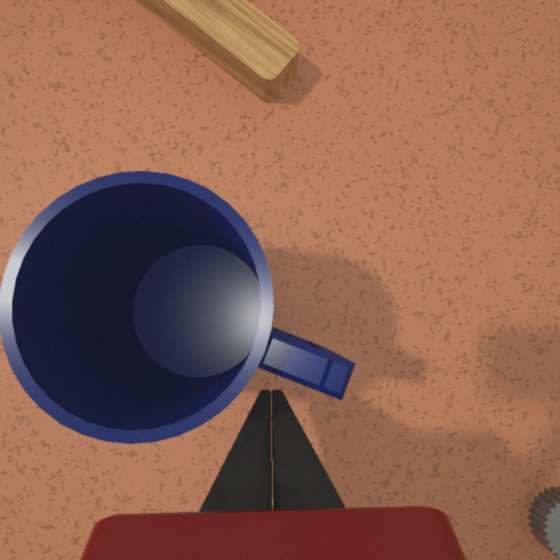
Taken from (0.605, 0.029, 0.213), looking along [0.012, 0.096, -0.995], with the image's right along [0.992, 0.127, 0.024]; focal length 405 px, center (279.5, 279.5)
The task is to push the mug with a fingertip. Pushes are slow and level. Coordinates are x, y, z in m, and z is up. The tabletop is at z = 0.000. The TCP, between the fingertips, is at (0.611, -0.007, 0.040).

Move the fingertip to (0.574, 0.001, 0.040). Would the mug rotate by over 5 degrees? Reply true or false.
true

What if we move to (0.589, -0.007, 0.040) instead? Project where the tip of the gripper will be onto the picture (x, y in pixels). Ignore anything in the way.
(219, 398)

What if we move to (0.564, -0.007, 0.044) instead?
(158, 392)

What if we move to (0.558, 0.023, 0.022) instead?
(168, 319)

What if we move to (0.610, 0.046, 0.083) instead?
(292, 266)

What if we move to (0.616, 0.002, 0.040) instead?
(287, 385)
